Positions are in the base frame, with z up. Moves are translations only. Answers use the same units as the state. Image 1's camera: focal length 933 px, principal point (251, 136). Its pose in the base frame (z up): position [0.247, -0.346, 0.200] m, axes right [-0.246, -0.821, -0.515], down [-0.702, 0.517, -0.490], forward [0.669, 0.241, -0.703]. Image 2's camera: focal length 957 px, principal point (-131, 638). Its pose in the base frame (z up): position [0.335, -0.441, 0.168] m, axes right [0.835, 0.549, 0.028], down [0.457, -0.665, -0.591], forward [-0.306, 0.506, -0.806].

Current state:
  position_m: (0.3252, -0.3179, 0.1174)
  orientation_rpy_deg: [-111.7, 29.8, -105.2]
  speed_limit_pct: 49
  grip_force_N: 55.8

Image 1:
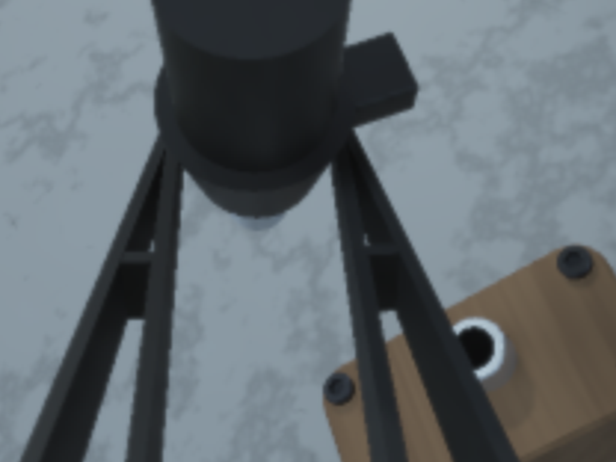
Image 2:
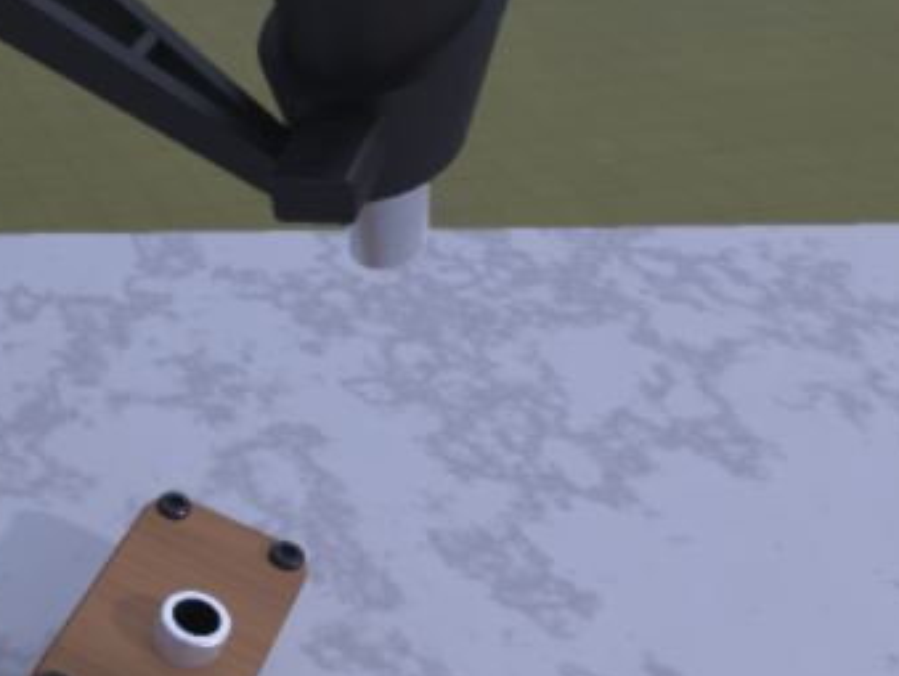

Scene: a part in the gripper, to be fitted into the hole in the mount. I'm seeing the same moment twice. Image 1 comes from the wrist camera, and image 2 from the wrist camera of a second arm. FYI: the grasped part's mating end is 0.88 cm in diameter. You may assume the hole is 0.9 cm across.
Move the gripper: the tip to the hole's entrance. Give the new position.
(0.3250, -0.3242, 0.0460)

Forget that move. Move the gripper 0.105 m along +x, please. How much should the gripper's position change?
(0.1050, 0.0000, 0.0000)

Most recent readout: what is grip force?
55.8 N
